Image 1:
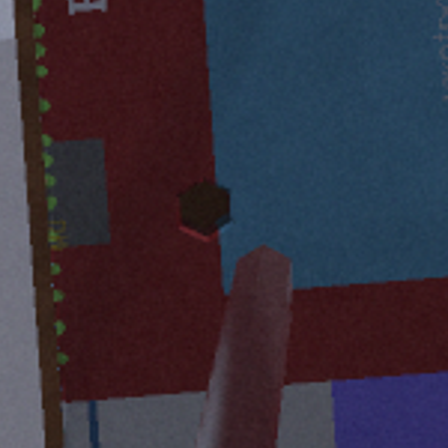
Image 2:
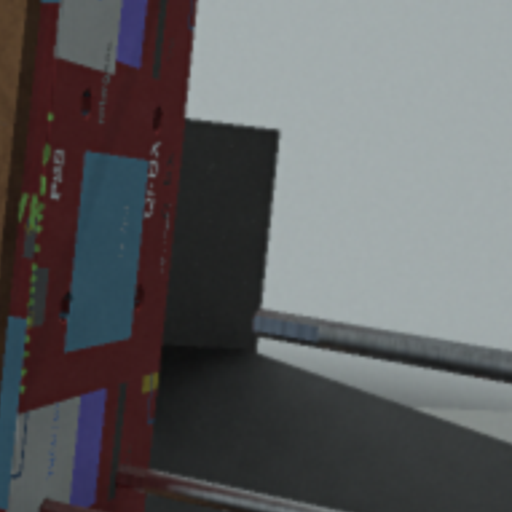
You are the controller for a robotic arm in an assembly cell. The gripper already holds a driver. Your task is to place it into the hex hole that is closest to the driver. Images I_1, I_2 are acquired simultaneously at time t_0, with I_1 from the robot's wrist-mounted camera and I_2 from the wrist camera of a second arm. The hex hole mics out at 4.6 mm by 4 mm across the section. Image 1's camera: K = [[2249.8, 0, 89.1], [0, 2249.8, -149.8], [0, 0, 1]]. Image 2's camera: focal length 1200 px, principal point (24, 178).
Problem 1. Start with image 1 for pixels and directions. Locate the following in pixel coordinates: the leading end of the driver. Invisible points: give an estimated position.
(264, 273)
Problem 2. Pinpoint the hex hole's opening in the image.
(205, 209)
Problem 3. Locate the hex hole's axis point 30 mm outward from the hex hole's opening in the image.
(247, 307)
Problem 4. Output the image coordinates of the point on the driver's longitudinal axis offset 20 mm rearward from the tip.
(249, 362)
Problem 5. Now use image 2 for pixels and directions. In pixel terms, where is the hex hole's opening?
(66, 307)
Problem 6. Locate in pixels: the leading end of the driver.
(257, 322)
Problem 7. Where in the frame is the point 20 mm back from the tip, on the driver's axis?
(394, 346)
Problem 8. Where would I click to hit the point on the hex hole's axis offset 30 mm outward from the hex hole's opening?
(256, 338)
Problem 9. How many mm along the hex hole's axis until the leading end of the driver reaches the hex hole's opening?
29.5 mm
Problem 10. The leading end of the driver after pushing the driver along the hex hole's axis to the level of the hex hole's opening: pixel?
(71, 294)
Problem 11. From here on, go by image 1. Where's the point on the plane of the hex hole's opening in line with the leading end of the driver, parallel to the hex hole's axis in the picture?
(221, 182)
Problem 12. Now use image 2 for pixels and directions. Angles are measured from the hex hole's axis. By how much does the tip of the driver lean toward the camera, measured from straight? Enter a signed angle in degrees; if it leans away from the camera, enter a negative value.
-9°
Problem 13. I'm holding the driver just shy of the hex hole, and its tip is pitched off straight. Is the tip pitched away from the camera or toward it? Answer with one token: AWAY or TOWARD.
AWAY
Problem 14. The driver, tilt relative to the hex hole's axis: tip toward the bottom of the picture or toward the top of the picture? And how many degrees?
1° up
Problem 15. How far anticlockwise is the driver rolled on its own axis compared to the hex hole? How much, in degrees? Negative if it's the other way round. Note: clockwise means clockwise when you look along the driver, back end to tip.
-1
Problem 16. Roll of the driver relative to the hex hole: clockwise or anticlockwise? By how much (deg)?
1° clockwise
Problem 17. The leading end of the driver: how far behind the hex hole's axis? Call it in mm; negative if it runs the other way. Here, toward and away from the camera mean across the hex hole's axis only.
1.1
